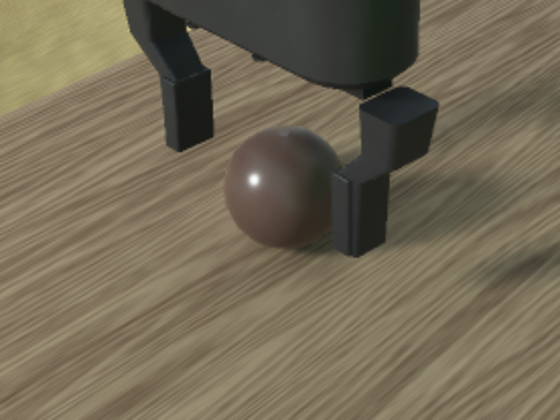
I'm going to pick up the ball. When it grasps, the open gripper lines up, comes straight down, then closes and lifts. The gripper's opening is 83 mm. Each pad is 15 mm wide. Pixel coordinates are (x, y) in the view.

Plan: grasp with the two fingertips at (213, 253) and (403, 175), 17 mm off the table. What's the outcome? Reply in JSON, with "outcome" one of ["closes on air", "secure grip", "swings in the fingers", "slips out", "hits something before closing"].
{"outcome": "secure grip"}
